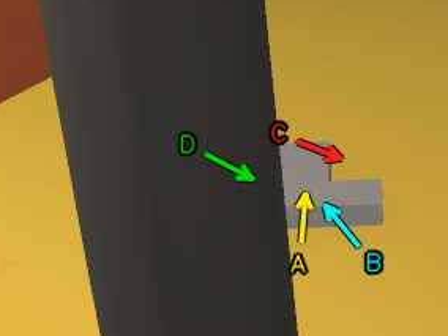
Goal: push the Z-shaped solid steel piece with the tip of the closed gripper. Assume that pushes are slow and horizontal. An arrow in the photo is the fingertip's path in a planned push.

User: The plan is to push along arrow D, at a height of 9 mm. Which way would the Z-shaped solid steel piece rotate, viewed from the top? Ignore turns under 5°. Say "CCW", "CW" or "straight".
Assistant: CCW

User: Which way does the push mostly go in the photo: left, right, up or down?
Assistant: right

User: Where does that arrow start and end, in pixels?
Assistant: From (206, 154) to (251, 178)
